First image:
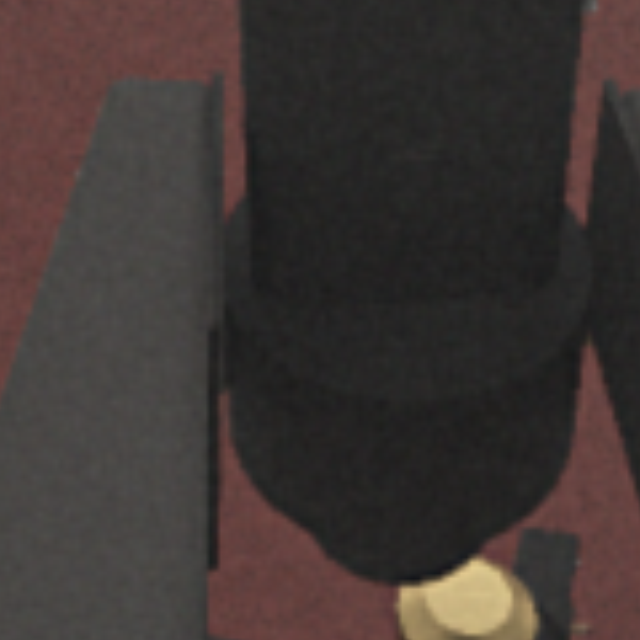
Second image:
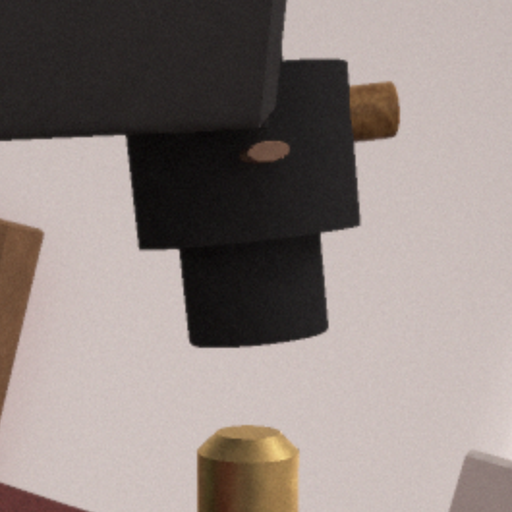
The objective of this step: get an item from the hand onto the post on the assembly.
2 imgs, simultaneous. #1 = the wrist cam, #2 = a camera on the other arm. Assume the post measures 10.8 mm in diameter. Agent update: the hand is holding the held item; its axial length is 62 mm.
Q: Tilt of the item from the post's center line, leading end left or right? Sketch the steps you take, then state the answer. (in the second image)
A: Leading end at x=258, y=337
20 mm back along its center line: x=240, y=149
If it were straight, that would be at x=259, y=148
The difference has a component of 19.4 px left
At about 9.53 px/mm, that's 19.4 / 9.53 = 2.0 mm
Its back end leans asin(2.0 / 20) = 6° that way, so its leading end points right
Answer: Right
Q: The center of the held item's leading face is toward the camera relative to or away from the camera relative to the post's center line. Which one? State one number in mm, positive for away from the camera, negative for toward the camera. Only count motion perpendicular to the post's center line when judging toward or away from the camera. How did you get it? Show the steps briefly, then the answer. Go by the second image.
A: The second image: leading end at x=258, y=337, post at x=248, y=432
The first image: leading end at x=397, y=497, post at x=468, y=595
Let g be the gap along the axis, d the offset away from the second image's camera, and s the offset to the right in the second image
s ≈ 1.1 mm
In the second image it looks 10.3 mm out along the axis: 0.98 g + 0.22 d = 10.3
In the first image it looks -6.0 mm across the axis (right is positive): -1.0 d - 0.1 s = -6.0
Solving: g = 9.2 mm, d = 5.9 mm
Answer: 5.9
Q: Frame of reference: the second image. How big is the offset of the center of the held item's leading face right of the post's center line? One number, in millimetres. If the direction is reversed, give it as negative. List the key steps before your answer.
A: Leading end at x=258, y=337, post at x=248, y=432
Gap along the axis ≈ 9.2 mm
Pushed straight on, it lands at x=258, y=420
Its miss has a component of 10.2 px right
Scale that way ≈ 9.31 px/mm
Offset = 10.2 / 9.31 = 1.1 mm
Answer: 1.1
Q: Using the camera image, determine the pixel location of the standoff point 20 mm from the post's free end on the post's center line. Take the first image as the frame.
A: x=483, y=414
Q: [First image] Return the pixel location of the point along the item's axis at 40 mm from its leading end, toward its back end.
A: x=406, y=119
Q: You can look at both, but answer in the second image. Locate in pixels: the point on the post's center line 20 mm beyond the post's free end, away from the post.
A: x=248, y=240
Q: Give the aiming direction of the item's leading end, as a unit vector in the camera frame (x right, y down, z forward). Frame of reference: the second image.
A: [0.11, 0.98, 0.18]
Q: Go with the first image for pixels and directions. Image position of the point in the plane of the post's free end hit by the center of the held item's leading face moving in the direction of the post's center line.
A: x=393, y=577
